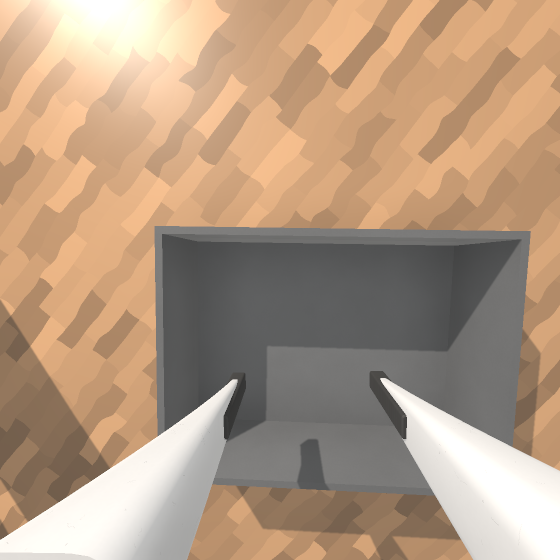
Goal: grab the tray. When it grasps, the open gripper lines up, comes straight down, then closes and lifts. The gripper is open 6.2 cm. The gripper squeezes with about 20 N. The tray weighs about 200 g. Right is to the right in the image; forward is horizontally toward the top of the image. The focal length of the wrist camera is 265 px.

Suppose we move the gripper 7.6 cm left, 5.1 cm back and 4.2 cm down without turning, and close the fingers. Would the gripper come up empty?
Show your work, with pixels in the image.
Open fingertips: (147, 423) and (236, 423)
Their height above the table: 2.3 cm
Way in: clear.
The fingers overlap it by 3.5 cm from their tips.
Width at the pads: 0.3 cm
Once gripped, the pads press on it head-on.
Weight: about 200 g
Center of mass: (324, 342), 11.0 cm horizontally from the middle of where it's gripped
The pads can hold that.
Answer: No.
